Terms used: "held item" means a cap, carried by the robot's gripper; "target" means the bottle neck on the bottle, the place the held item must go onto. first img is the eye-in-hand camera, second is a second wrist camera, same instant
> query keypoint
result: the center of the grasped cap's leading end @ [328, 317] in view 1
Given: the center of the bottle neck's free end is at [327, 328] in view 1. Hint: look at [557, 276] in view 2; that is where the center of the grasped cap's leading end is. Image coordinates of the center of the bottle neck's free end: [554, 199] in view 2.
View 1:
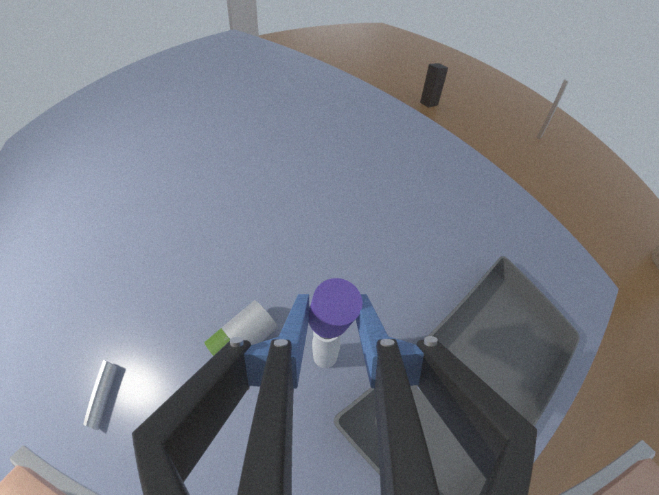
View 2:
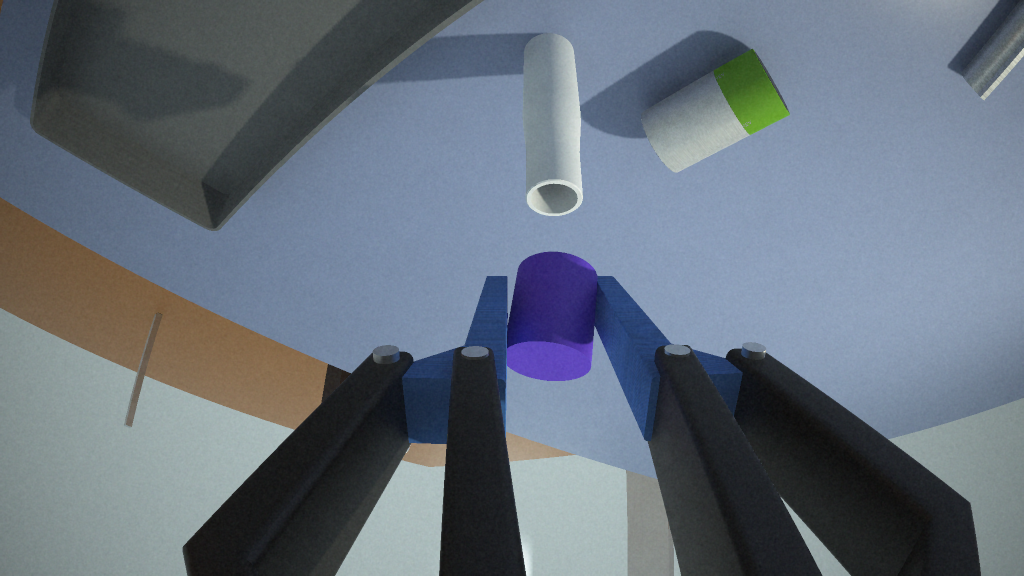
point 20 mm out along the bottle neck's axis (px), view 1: [328, 317]
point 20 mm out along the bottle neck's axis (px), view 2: [555, 250]
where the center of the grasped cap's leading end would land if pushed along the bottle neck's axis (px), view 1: [327, 335]
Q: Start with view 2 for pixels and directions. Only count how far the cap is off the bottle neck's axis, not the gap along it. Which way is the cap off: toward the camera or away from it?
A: Toward the camera, 4.9 mm.
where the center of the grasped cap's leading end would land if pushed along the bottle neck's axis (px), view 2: [555, 189]
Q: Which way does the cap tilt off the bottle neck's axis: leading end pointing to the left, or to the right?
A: right
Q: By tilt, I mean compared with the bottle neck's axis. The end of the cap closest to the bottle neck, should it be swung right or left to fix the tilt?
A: It should be swung left.
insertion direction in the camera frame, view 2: [0.03, -0.88, 0.48]
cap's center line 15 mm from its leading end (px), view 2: [551, 322]
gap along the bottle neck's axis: 31.9 mm
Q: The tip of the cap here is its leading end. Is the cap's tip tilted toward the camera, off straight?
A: No.
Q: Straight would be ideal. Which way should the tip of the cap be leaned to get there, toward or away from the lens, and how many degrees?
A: Toward the lens, 4.8°
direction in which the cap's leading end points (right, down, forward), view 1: [-0.15, 0.50, 0.85]
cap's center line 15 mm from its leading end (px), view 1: [333, 309]
